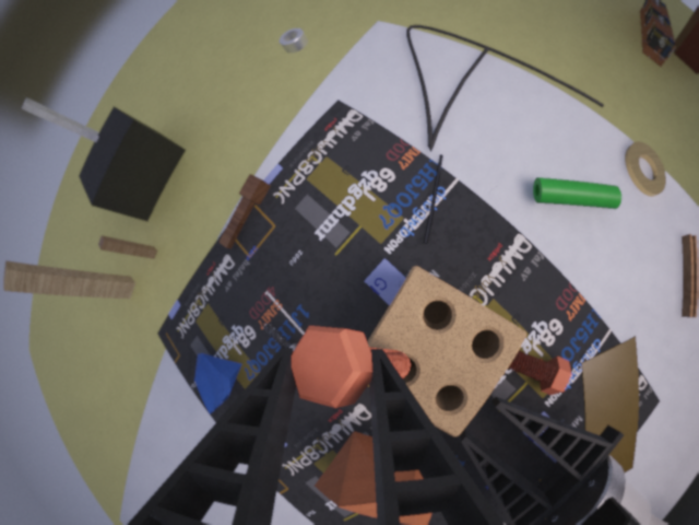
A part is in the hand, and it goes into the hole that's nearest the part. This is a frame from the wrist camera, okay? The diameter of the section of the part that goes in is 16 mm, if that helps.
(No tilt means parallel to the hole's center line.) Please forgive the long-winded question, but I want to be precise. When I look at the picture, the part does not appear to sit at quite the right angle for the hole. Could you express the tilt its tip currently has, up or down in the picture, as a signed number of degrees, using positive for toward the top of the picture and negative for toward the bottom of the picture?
-12°
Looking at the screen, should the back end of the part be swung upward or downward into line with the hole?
downward
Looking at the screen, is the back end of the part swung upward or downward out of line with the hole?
upward
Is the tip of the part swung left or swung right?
It's swung right.
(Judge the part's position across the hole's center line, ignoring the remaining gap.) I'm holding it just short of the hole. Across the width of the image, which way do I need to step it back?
To the right.
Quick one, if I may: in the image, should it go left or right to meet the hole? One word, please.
right
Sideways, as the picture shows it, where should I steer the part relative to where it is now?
Further right
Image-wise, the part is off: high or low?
High
